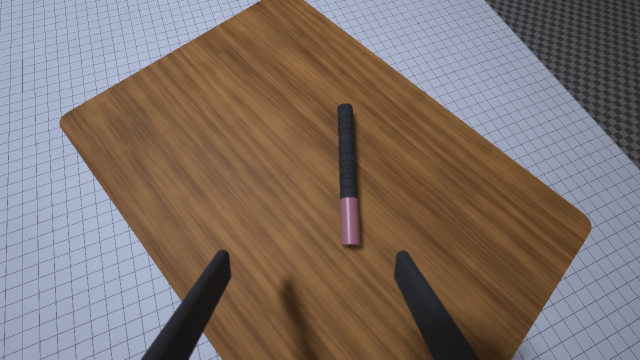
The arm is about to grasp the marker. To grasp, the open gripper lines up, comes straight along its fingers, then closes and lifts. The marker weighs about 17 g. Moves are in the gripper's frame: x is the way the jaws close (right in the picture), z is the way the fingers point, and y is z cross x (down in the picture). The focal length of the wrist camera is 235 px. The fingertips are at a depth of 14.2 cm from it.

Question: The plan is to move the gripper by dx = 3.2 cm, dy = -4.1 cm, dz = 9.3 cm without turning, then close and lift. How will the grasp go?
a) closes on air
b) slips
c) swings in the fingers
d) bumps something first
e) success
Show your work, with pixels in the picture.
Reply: Open fingertips: (296, 165) and (399, 166)
Their height above the table: 1.3 cm
Way in: clear.
The fingers overlap it by 1.1 cm from their tips.
Width at the pads: 1.4 cm
Once gripped, the pads press on it about 15° from head-on.
Weight: about 17 g
Center of mass: (347, 169)
The pads can hold that.
Answer: e

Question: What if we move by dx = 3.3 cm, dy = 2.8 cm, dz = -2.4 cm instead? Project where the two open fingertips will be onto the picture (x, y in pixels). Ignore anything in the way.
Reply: (282, 338) and (463, 337)

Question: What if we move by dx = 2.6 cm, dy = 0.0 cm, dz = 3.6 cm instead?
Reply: (282, 234) and (412, 235)

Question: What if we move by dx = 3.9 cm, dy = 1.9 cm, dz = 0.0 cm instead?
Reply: (296, 290) and (451, 290)

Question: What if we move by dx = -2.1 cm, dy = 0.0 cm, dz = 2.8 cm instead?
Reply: (214, 240) and (352, 240)
